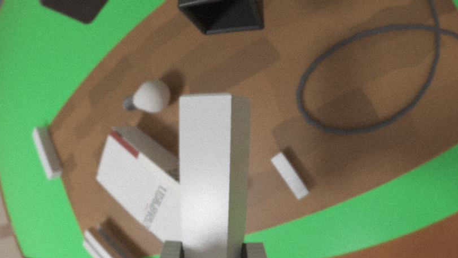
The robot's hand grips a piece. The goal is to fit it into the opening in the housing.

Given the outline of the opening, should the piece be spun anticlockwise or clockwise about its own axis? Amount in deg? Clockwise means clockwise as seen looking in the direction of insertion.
clockwise, 8°
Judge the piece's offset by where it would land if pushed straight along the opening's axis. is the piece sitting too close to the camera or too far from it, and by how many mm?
too far from the camera, 3 mm
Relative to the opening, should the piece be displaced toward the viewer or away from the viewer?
Toward the viewer
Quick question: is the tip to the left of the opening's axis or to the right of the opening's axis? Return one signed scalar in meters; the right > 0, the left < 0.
-0.002
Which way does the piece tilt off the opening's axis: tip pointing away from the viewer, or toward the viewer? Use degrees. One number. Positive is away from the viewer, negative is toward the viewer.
-5
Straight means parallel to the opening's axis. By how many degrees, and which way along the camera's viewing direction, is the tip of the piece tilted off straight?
5° toward the camera
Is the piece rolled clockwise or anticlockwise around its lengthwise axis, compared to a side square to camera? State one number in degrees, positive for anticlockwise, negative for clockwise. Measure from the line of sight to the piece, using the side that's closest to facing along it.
27
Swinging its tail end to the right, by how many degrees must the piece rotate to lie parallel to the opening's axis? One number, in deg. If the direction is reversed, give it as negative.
0
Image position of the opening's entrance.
(224, 17)
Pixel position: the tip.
(217, 95)
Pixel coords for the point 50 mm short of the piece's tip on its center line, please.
(215, 224)
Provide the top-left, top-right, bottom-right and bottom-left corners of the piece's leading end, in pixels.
(183, 94), (229, 93), (248, 97), (207, 98)
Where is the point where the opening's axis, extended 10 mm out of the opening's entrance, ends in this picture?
(224, 40)
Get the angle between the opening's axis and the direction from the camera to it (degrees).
60°
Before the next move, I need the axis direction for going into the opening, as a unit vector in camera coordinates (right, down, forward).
[0.02, -1.00, -0.07]
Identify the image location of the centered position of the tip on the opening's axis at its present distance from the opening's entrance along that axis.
(223, 94)
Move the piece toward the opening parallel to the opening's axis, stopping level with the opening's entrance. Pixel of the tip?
(218, 21)
